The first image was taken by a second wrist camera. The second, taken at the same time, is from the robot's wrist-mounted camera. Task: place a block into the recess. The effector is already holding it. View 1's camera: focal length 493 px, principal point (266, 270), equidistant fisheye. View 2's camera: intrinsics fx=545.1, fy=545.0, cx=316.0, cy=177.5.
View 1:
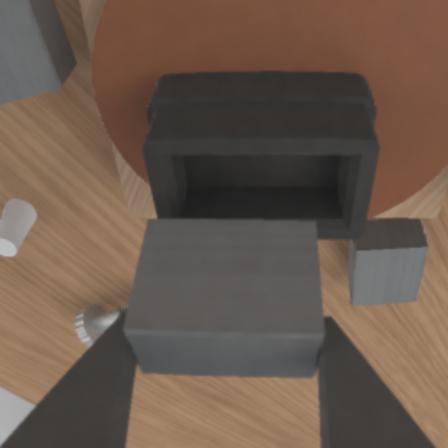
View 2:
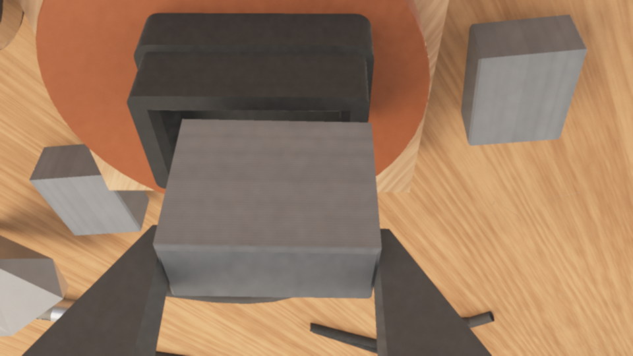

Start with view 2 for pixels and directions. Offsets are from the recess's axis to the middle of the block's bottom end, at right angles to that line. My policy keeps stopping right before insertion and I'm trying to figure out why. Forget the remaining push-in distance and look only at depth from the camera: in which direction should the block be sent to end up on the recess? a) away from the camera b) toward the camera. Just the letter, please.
a
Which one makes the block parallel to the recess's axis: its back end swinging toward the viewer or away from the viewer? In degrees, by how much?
0°
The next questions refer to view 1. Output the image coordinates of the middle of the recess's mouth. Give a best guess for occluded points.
(261, 193)
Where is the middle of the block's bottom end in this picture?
(232, 243)
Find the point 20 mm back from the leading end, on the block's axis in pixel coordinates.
(227, 309)
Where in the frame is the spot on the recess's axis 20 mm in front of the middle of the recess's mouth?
(260, 253)
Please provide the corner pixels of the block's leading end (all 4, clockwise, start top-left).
(152, 218), (312, 221), (306, 266), (161, 263)
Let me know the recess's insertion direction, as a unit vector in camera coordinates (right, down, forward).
[0.00, -0.77, 0.64]
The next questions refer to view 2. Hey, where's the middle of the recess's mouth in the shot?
(253, 147)
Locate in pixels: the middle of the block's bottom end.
(278, 147)
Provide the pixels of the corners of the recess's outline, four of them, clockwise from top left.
(157, 116), (341, 117), (339, 175), (175, 174)
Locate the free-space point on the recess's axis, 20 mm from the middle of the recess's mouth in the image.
(245, 213)
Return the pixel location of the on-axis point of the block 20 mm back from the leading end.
(273, 220)
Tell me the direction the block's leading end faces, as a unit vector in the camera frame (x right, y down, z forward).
[0.01, -0.77, 0.64]
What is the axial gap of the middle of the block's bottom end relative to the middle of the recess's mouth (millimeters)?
8.4
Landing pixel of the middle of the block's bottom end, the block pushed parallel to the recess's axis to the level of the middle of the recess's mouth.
(280, 121)
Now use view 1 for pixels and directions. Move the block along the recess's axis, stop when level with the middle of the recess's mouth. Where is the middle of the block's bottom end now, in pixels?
(234, 219)
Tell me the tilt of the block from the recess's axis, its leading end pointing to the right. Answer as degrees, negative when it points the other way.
0
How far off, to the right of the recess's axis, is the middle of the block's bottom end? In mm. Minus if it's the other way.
-6.6
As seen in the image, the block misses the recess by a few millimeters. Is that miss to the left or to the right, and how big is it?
To the left, 6.6 mm
